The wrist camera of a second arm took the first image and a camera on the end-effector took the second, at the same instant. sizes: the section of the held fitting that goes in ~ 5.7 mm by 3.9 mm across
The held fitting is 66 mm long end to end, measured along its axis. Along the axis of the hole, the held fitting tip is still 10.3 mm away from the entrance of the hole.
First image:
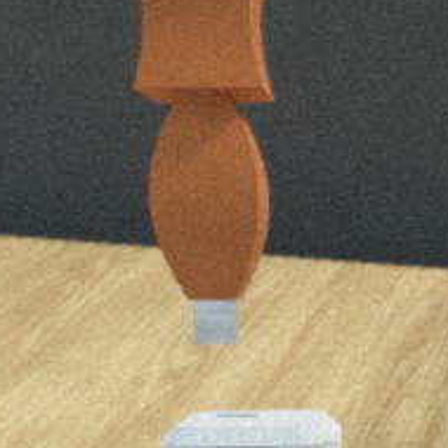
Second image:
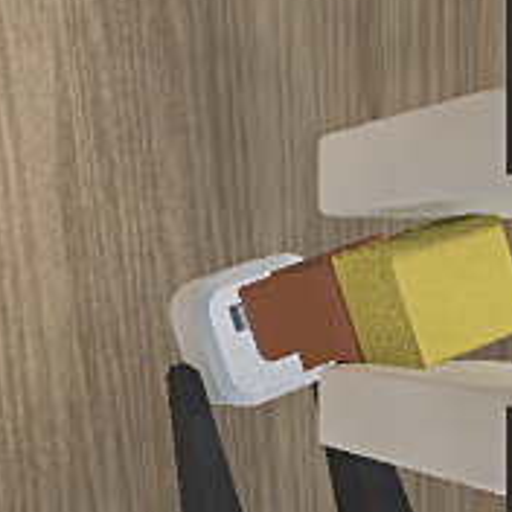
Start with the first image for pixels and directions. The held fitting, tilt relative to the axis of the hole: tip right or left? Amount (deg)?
0°
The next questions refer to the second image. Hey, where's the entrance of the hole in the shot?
(248, 313)
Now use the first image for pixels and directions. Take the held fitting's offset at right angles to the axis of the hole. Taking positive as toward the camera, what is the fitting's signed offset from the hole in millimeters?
-0.9 mm
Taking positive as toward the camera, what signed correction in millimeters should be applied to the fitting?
+0.9 mm
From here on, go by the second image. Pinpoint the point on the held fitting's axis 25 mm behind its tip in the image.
(316, 305)
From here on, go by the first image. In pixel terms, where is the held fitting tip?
(217, 343)
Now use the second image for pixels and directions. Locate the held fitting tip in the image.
(255, 312)
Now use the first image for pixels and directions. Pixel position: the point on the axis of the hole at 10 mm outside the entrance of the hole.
(233, 345)
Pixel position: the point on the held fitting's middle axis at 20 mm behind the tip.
(211, 199)
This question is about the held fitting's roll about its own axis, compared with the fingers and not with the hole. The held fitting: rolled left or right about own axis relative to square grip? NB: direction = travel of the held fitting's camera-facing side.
Right
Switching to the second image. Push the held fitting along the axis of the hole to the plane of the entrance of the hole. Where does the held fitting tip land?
(234, 315)
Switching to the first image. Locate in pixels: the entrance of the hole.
(236, 415)
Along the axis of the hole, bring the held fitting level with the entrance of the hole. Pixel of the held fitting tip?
(220, 415)
